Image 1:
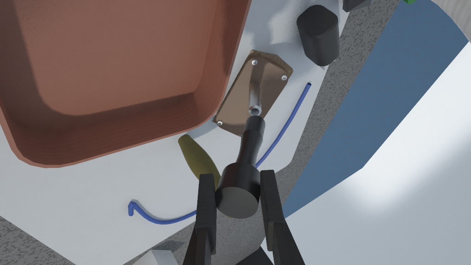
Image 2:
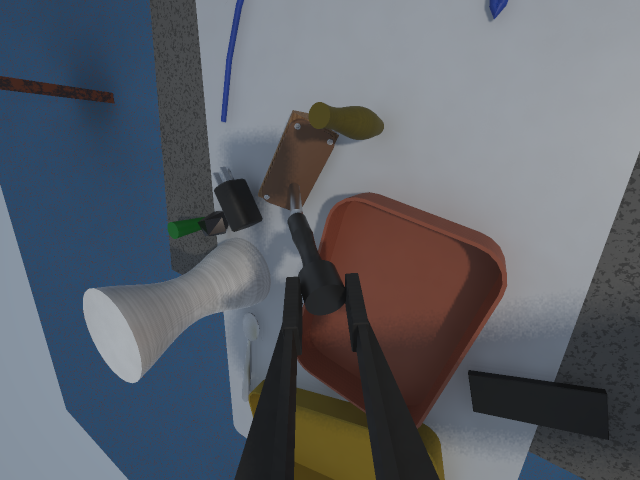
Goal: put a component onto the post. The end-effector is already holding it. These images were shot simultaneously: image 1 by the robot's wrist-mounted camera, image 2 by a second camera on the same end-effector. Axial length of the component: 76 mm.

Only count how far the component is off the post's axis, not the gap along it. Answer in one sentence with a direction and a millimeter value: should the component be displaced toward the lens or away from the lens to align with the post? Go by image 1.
It should be displaced 2.9 mm toward the lens.

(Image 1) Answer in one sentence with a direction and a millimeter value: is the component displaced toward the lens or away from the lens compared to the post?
It is displaced 2.9 mm away from the lens.

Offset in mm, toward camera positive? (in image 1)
-2.9 mm

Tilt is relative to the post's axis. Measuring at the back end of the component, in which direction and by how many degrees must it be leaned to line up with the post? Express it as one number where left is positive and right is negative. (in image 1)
-8.4°

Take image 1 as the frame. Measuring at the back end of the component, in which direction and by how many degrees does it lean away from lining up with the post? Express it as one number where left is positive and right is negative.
+8.4°
